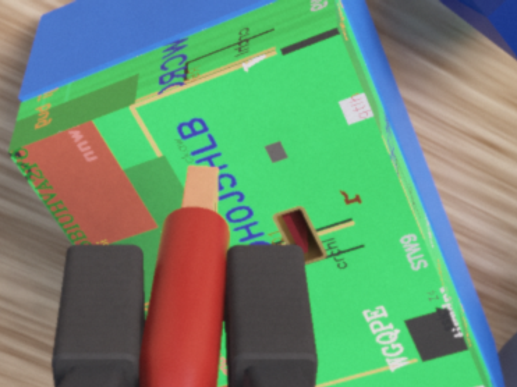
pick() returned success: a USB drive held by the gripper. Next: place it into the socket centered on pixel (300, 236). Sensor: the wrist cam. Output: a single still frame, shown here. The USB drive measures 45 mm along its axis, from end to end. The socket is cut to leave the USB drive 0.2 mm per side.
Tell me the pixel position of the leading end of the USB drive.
[202, 198]
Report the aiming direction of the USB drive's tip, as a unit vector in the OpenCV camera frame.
[0.09, -0.68, 0.73]
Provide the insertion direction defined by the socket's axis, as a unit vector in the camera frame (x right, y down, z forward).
[0.04, -0.70, 0.71]
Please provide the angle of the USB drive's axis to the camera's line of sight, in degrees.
37 deg
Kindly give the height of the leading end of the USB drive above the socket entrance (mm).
24 mm
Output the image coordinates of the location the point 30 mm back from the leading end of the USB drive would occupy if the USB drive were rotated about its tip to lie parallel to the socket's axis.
[195, 342]
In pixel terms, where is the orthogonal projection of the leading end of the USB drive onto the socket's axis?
[305, 330]
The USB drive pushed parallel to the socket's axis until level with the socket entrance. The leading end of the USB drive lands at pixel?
[207, 107]
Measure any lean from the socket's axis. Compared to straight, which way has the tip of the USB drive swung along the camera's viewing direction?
Away from the camera
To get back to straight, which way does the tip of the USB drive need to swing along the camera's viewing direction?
Toward the camera
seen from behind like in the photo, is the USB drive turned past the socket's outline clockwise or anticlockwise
clockwise
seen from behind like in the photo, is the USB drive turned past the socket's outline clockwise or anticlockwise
clockwise
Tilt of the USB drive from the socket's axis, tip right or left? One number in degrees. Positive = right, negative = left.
+3
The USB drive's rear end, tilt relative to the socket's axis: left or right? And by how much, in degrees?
left, 3 deg
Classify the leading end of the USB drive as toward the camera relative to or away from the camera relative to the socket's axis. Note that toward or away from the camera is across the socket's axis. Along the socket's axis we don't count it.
toward
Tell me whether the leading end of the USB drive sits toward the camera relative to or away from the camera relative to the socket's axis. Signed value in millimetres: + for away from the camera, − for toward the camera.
-28
